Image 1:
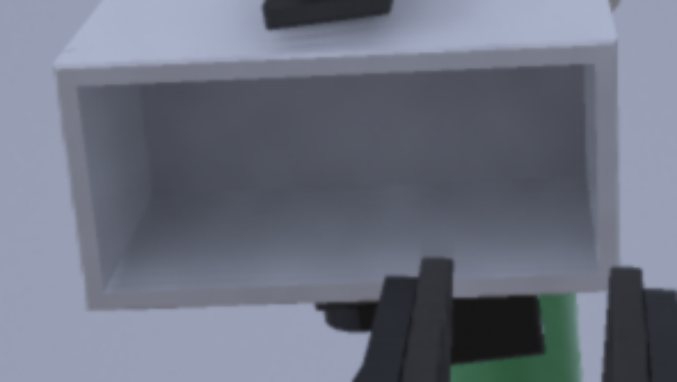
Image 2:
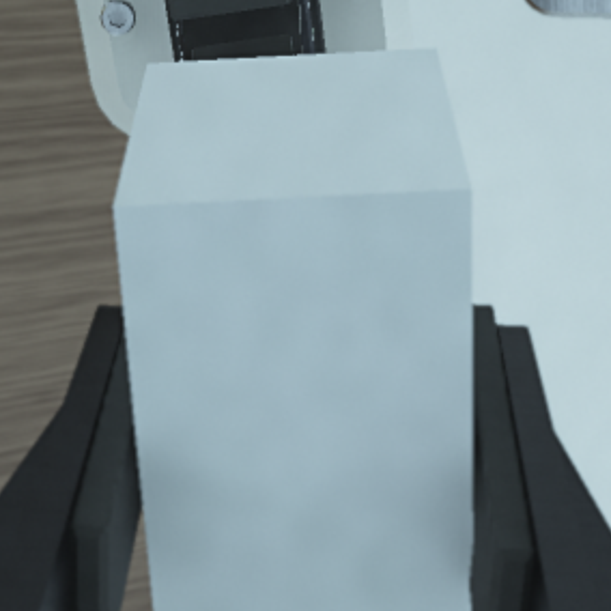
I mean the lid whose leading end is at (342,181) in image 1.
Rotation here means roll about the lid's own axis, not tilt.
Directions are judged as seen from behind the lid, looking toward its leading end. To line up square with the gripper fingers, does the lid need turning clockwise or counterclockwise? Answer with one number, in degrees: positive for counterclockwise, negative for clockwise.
-5
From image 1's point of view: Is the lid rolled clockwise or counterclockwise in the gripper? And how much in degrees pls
5° clockwise
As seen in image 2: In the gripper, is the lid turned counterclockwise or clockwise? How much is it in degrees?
5° counterclockwise
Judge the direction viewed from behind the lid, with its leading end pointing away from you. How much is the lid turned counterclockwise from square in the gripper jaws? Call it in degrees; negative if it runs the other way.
5
